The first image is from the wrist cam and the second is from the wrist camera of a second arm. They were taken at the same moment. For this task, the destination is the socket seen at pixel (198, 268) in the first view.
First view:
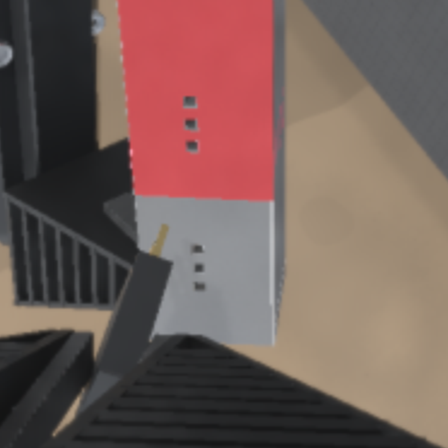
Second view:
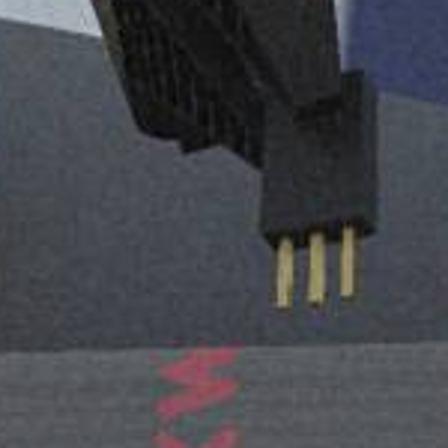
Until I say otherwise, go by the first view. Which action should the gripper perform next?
Roll the gripped pin connector 23° anticlockwise, as seen from its tail end. Shift the gripped pin connector 6.6 mm to the right and 7.8 mm away from the viewer. Then slide it straight in.
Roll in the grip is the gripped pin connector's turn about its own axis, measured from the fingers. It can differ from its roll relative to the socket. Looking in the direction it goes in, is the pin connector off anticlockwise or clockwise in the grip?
clockwise
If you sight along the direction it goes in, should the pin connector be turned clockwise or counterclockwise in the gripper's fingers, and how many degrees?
Counterclockwise, 23 degrees
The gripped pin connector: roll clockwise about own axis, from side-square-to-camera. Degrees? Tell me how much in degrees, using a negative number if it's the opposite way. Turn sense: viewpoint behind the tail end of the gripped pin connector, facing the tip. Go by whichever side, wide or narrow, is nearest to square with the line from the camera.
+5
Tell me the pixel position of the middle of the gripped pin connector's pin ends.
(156, 245)
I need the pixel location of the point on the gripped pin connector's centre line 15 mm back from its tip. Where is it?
(128, 327)
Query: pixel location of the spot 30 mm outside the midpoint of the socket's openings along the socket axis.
(152, 437)
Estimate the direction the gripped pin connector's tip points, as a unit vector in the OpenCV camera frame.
[0.02, -0.49, 0.87]
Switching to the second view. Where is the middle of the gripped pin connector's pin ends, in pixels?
(316, 303)
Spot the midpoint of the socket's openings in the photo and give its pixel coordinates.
(409, 377)
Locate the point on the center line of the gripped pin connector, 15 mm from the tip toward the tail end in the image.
(320, 176)
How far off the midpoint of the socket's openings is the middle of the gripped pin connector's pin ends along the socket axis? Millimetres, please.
6.5 mm
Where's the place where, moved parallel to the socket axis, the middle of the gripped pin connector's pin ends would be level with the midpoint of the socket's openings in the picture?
(316, 363)
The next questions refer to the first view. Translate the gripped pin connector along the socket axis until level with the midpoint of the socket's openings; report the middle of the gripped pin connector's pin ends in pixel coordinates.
(166, 216)
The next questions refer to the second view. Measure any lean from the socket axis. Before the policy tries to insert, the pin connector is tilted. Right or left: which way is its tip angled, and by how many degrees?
Left, 2 degrees
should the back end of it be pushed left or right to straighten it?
left
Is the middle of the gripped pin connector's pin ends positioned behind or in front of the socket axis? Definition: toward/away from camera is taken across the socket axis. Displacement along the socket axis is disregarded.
In front
